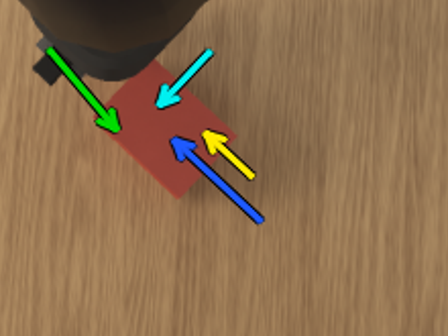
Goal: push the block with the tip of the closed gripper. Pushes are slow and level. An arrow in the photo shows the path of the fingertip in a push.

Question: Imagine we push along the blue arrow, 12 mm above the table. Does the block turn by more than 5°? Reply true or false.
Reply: false
